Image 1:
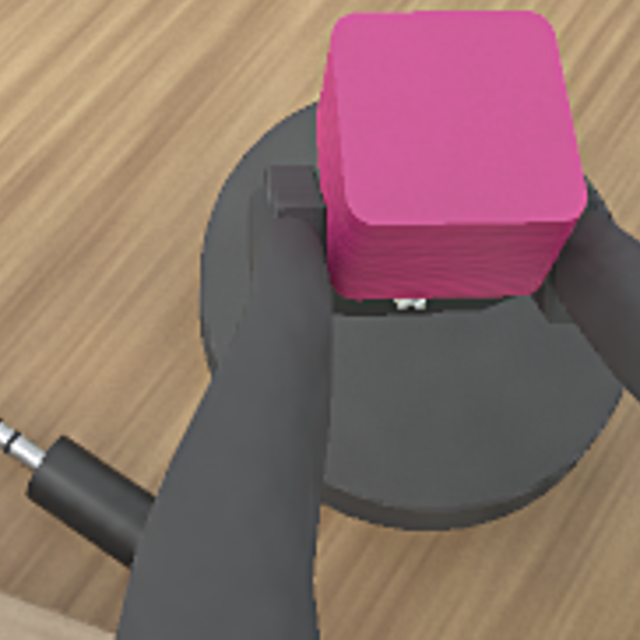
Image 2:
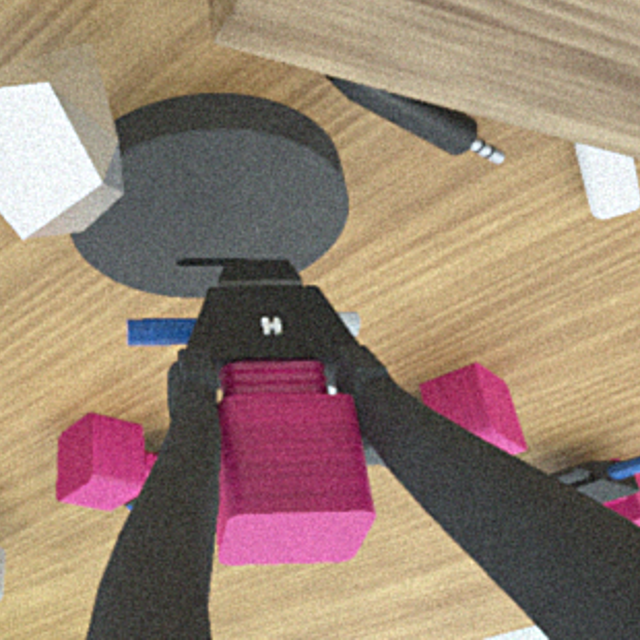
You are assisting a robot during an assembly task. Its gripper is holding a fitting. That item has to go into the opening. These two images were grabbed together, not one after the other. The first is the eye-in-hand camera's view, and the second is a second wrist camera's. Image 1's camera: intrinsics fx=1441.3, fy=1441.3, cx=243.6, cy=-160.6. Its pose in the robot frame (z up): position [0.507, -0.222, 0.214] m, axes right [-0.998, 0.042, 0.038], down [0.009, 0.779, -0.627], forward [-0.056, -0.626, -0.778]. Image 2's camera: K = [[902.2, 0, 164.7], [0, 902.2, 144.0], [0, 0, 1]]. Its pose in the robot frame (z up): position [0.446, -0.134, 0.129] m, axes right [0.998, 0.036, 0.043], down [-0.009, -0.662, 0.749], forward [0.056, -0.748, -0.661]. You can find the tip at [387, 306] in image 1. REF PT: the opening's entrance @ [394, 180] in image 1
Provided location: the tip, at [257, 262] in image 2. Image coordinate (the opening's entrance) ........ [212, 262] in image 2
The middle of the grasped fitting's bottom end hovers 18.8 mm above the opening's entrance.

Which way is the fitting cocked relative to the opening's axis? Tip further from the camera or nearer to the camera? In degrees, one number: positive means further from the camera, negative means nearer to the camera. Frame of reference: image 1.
1
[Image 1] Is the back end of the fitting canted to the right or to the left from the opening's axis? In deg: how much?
right, 1 deg
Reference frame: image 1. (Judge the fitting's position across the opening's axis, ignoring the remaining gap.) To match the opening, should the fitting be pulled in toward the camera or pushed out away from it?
Pushed out
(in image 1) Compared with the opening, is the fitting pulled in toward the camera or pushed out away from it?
Pulled in
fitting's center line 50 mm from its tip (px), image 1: [443, 144]
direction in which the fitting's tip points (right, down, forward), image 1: [-0.04, 0.61, 0.79]
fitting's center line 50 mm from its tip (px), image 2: [288, 494]
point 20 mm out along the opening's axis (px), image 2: [219, 332]
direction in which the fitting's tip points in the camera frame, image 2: [-0.04, -0.73, 0.68]
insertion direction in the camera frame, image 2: [-0.04, -0.75, 0.66]
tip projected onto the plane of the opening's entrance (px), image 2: [248, 193]
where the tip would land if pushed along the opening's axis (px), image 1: [372, 354]
